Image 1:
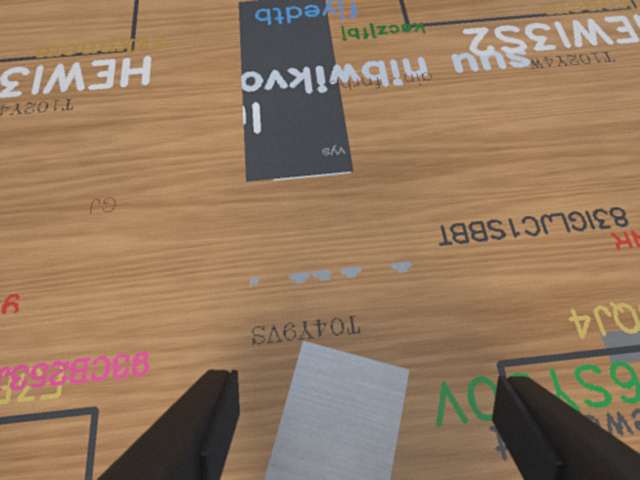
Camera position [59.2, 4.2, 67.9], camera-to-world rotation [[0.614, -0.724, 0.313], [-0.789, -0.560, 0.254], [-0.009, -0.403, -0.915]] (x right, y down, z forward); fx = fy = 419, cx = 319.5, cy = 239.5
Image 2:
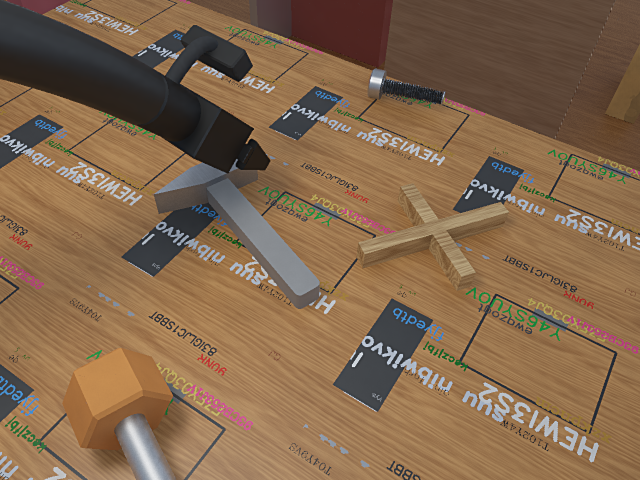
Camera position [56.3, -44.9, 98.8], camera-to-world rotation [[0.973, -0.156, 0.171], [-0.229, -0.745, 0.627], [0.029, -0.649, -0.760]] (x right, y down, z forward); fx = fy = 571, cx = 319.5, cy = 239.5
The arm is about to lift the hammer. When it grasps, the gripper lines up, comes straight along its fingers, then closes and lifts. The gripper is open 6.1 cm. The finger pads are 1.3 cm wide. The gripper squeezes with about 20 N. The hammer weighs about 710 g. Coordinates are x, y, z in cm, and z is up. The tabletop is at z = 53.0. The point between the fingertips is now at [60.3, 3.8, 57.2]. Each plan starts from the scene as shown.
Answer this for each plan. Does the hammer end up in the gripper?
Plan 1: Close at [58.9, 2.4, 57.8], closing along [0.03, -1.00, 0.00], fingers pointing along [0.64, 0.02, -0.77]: No
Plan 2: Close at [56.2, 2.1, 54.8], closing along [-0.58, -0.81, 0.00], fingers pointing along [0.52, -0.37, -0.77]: No
